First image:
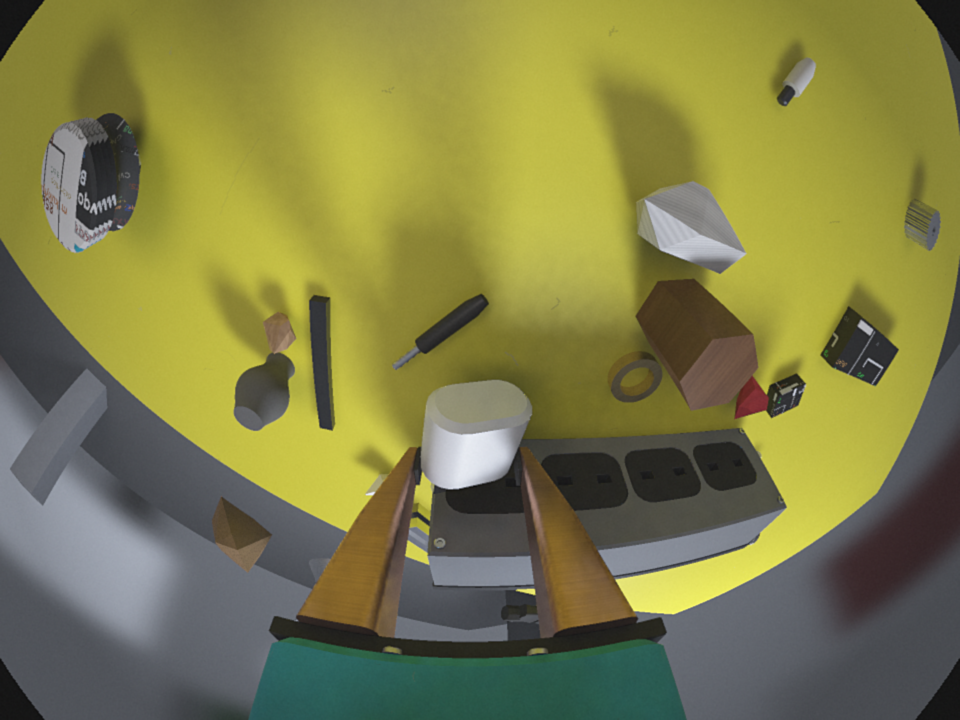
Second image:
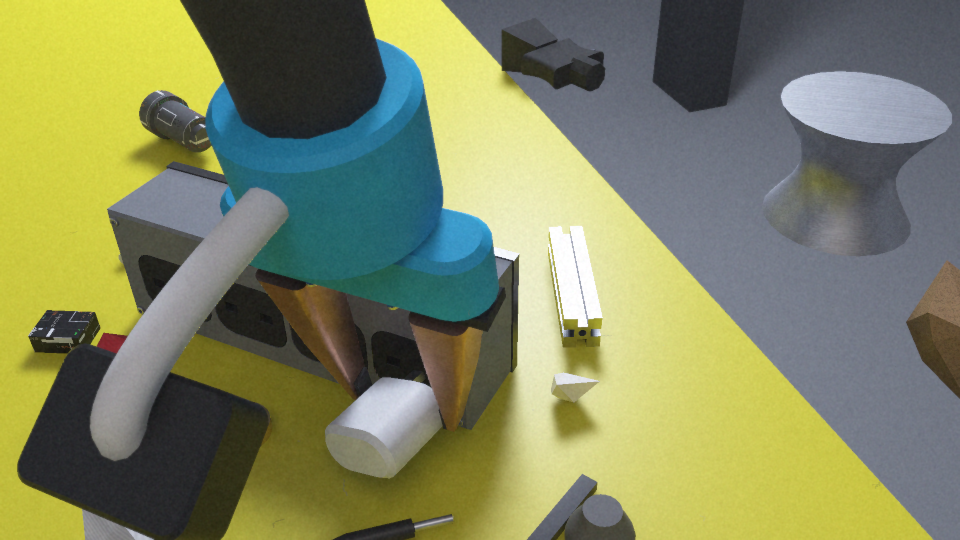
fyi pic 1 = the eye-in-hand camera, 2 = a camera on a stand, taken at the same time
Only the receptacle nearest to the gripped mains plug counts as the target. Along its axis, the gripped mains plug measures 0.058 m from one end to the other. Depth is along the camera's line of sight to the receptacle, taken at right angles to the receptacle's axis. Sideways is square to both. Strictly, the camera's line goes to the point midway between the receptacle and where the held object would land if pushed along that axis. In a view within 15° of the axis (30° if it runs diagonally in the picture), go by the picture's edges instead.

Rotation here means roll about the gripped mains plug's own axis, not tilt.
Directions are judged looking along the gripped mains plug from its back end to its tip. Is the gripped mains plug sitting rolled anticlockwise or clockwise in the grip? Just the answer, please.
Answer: Anticlockwise

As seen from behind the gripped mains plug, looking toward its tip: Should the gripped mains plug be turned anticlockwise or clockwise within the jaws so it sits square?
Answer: Clockwise

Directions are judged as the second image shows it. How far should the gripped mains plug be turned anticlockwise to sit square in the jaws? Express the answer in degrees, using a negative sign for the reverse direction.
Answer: -20
